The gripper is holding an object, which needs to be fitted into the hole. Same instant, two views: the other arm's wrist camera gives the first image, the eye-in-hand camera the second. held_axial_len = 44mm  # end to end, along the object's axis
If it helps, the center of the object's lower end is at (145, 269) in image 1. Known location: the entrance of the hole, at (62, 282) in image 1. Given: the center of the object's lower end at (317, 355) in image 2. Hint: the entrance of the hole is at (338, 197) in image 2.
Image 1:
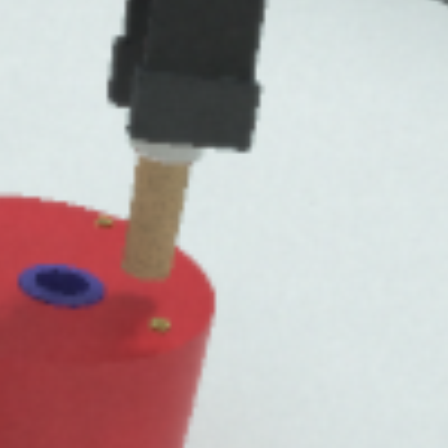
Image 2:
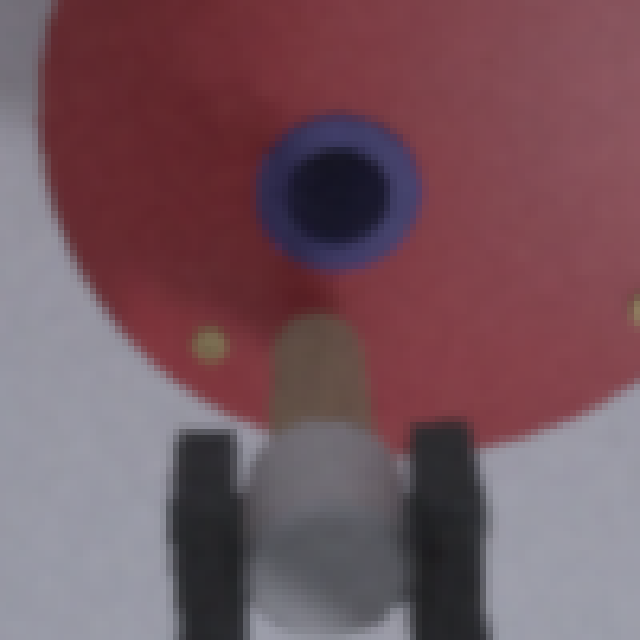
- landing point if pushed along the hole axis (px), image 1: (141, 293)
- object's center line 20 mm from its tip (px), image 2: (321, 443)

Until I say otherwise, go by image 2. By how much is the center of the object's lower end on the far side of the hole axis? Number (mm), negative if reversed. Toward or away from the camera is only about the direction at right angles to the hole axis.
17.8

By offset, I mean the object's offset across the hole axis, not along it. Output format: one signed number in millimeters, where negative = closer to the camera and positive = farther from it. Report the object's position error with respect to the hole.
17.8
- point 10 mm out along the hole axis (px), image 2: (341, 231)

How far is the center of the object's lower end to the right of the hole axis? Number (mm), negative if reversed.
-3.7

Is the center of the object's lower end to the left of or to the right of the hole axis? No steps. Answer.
left

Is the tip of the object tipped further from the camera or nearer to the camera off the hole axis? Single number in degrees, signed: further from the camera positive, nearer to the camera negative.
0.0
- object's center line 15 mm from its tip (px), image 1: (156, 207)
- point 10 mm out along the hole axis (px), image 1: (68, 241)

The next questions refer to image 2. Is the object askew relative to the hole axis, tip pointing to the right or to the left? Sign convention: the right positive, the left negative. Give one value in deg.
0.0
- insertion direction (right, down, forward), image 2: [0.01, -0.50, 0.87]
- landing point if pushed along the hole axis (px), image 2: (316, 332)

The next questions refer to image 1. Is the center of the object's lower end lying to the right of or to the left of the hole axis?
right

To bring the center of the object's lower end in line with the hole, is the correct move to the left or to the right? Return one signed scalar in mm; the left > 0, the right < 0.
18.2
